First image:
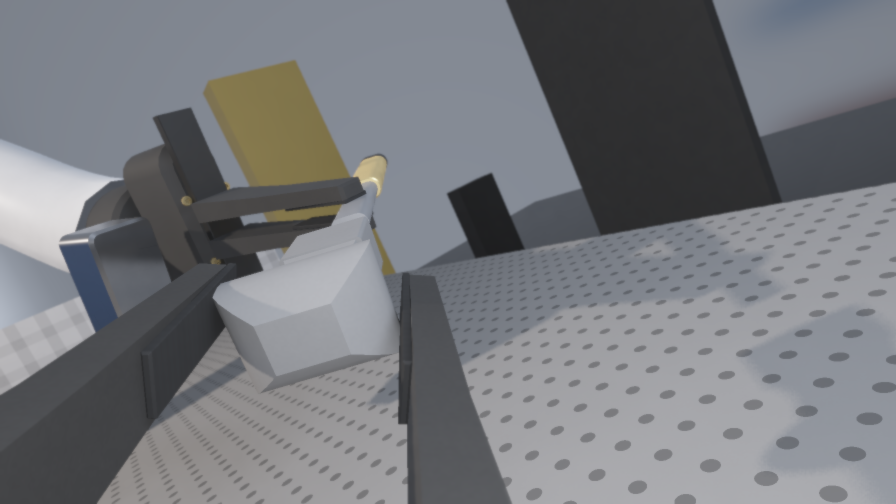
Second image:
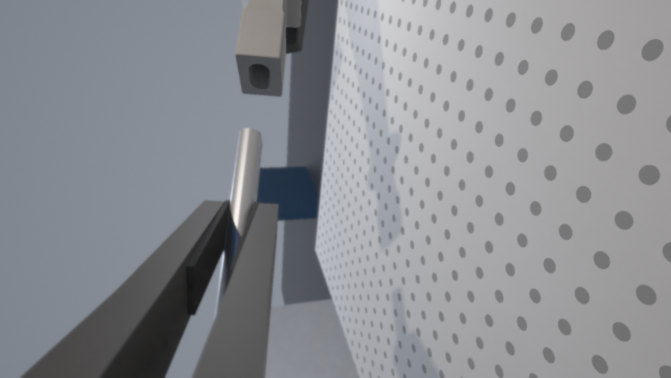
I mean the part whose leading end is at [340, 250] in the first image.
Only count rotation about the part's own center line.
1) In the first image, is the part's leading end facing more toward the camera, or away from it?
Away
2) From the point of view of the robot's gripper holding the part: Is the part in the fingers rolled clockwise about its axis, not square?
No
